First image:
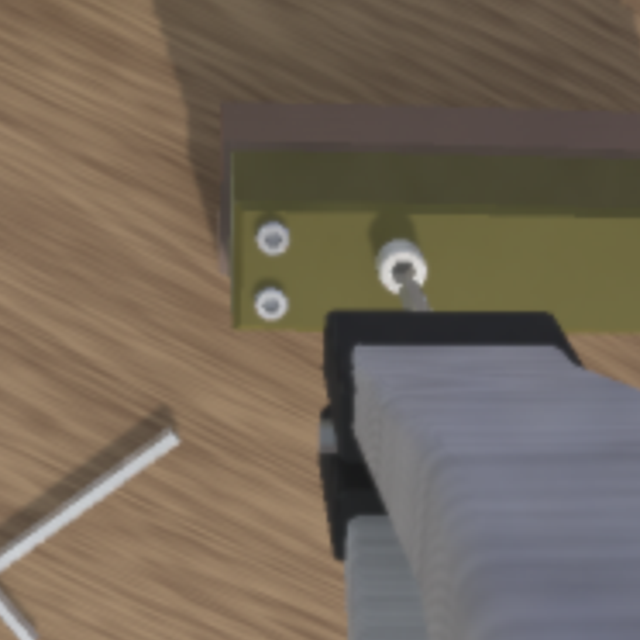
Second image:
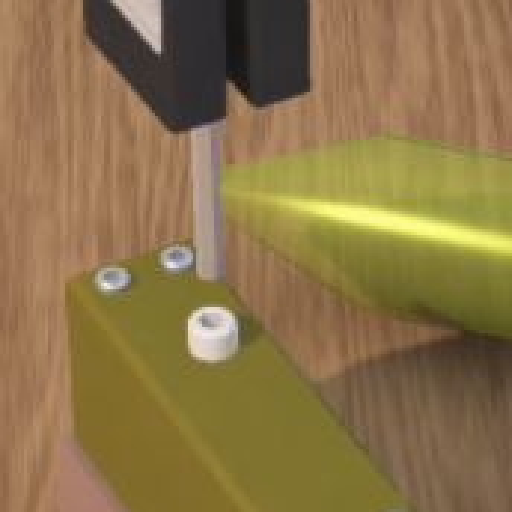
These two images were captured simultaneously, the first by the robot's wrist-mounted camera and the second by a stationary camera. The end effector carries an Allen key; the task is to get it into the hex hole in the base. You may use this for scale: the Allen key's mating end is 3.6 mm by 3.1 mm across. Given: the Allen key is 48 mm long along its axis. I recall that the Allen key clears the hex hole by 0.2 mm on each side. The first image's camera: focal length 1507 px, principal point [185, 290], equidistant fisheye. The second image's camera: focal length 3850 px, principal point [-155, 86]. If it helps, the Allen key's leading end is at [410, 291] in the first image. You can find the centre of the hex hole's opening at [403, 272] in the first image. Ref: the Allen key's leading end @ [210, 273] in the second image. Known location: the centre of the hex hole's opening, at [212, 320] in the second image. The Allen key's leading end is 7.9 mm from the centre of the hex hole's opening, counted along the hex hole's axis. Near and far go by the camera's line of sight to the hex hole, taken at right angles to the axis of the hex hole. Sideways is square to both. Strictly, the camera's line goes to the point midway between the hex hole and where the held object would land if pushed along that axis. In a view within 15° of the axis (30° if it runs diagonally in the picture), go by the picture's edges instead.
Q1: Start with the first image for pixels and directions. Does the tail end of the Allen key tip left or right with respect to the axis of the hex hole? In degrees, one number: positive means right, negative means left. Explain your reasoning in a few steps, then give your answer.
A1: Tip at [410, 291]
10 mm back along its center line: [420, 317]
If it were straight, that would be at [420, 317]
The difference has a component of 0.4 px right
At about 7.63 px/mm, that's 0.4 / 7.63 = 0.1 mm
Its tail end leans asin(0.1 / 10) = 1° that way, so its tip points left
Answer: 1
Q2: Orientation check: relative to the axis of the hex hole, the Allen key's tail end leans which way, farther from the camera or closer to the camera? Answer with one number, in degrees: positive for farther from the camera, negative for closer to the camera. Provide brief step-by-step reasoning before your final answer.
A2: If it were straight, the Allen key would be seen about 21° from end-on
It's seen about 22° from end-on
Its tail end leans 22 - 21 = 1° farther from the camera, so its tip points closer to the camera
Answer: 1
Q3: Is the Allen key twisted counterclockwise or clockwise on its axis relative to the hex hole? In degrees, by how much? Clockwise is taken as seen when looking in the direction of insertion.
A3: Hard to tell from this view: probably between 24 deg clockwise and 8 deg counterclockwise. A closer look or another angle would help.
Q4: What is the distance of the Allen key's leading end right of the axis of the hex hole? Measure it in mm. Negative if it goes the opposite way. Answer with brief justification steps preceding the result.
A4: Tip at [410, 291], hex hole at [403, 272]
Gap along the axis ≈ 7.9 mm
Pushed straight in, it lands at [403, 272]
Its miss has a component of 0.2 px left
Scale that way ≈ 7.03 px/mm
Offset = 0.2 / 7.03 = 0.0 mm
Answer: 0.0
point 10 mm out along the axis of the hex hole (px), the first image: [412, 296]
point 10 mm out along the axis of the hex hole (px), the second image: [209, 261]
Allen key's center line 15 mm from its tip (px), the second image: [206, 184]
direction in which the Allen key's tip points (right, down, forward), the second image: [0.09, 0.81, 0.58]
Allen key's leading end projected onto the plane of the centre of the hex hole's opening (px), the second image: [212, 320]
